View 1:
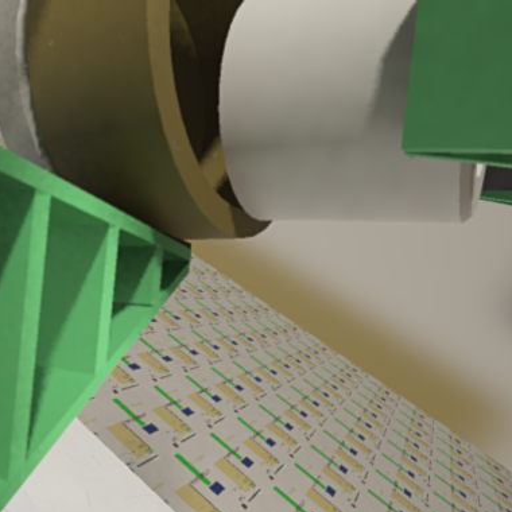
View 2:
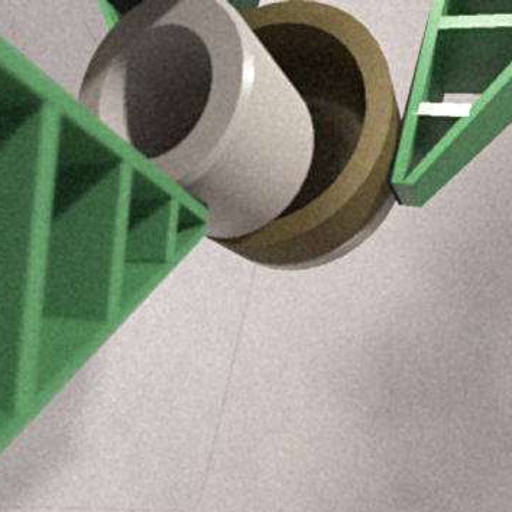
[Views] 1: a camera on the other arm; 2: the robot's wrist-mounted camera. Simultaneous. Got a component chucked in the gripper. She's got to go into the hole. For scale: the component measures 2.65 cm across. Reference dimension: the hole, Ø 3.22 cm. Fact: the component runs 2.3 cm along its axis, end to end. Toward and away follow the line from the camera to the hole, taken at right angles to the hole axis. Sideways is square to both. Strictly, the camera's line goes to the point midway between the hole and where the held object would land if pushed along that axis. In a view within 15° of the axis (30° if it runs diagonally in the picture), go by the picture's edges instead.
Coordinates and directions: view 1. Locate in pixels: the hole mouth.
[244, 70]
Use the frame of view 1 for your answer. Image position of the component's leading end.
[268, 113]
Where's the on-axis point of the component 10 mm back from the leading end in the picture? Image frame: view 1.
[350, 104]
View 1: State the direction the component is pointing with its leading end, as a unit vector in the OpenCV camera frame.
[-0.82, -0.13, 0.56]
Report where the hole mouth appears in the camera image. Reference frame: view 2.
[260, 124]
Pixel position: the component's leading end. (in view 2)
[232, 156]
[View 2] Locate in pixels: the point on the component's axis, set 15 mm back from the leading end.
[186, 119]
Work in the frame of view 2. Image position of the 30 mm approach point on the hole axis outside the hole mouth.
[172, 13]
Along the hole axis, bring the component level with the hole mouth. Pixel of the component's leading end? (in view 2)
[234, 158]
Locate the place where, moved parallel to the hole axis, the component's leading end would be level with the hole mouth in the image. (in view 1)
[261, 114]
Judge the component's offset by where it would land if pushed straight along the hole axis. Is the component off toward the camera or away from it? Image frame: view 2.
toward
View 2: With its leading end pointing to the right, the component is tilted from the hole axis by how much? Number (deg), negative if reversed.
3
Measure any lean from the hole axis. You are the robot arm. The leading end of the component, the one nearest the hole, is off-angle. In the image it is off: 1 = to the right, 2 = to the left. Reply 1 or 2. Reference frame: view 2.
1
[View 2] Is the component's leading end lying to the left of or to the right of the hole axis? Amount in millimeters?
6.4 mm left
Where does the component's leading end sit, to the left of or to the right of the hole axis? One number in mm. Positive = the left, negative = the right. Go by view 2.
6.4
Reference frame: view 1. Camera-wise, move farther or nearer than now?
Nearer
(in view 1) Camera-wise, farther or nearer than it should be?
Farther
